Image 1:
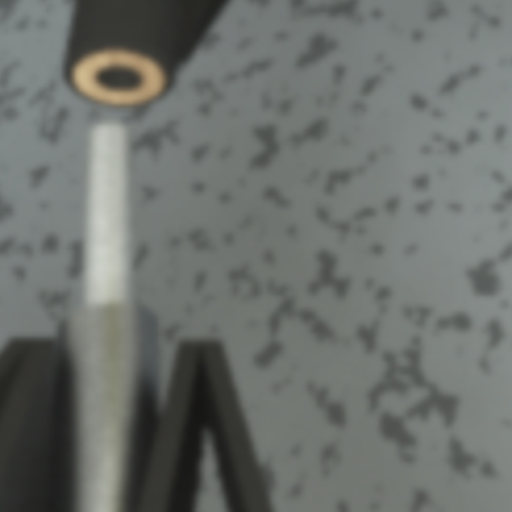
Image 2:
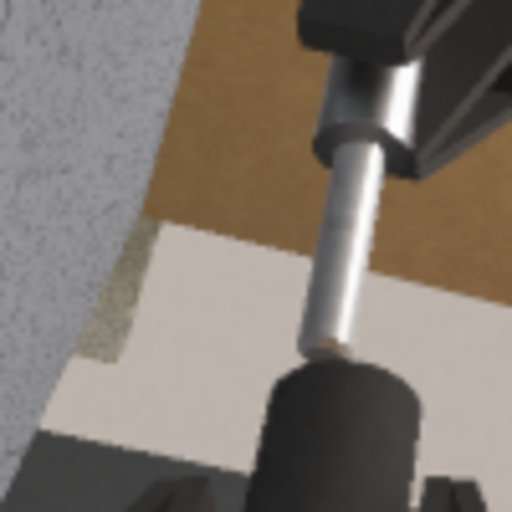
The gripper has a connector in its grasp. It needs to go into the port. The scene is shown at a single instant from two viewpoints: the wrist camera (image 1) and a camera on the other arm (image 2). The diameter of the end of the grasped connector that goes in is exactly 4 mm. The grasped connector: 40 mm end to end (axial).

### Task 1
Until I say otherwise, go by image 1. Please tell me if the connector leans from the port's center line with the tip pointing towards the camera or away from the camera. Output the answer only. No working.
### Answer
Away

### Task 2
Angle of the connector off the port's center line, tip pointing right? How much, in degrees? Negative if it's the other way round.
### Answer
-6.1

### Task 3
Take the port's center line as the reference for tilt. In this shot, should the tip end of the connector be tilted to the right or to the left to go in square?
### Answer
It should be tilted to the right.

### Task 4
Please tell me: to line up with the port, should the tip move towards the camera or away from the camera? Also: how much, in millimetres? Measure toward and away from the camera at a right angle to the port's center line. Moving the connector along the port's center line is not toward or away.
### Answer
Towards, 2.5 mm

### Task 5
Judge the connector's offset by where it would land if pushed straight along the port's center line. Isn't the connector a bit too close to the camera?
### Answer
No

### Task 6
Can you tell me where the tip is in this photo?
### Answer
x=110, y=130

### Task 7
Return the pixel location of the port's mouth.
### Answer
x=119, y=78

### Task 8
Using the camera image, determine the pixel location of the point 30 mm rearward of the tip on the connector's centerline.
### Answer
x=106, y=492

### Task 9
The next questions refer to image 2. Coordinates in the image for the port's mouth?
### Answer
x=346, y=400

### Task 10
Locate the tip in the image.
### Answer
x=322, y=357

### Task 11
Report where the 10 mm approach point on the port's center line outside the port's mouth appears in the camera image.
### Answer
x=367, y=281

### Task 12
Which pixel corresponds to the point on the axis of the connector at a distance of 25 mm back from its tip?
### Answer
x=373, y=83

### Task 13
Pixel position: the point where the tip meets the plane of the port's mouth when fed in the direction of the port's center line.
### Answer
x=313, y=407

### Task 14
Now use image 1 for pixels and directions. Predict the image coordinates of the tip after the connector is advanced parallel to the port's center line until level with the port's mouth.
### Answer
x=115, y=93
